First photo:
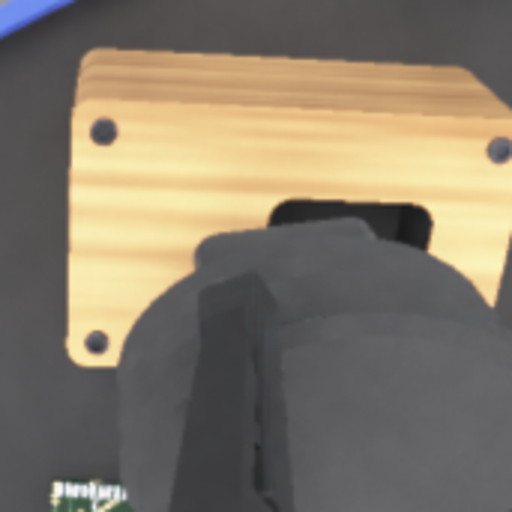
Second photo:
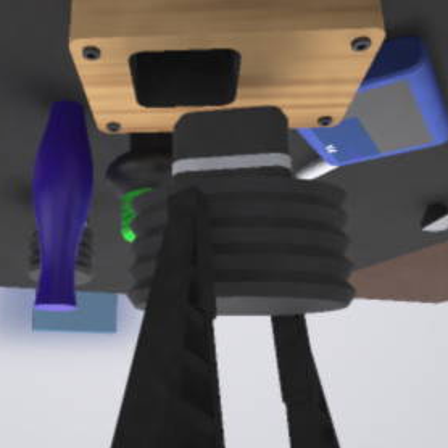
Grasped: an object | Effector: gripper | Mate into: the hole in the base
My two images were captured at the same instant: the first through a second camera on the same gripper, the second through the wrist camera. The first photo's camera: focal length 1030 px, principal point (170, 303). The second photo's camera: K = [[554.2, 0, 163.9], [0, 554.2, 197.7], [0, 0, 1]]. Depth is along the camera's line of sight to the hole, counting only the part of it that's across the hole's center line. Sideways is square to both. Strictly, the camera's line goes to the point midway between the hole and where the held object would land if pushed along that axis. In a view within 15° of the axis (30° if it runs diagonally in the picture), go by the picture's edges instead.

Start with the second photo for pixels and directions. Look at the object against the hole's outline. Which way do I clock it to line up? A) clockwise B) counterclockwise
A

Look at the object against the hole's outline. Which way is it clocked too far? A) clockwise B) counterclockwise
B

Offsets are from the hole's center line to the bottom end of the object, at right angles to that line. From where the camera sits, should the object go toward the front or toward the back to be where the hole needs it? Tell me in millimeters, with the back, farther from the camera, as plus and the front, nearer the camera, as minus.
-3.0 mm

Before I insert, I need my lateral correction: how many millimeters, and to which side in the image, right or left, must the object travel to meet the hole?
13.2 mm, left

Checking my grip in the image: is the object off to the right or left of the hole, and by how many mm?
Right, 13.2 mm

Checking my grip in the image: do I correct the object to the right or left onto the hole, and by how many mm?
Left, 13.2 mm

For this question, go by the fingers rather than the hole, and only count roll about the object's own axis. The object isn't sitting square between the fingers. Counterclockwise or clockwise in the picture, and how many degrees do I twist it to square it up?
Counterclockwise, 23.9°
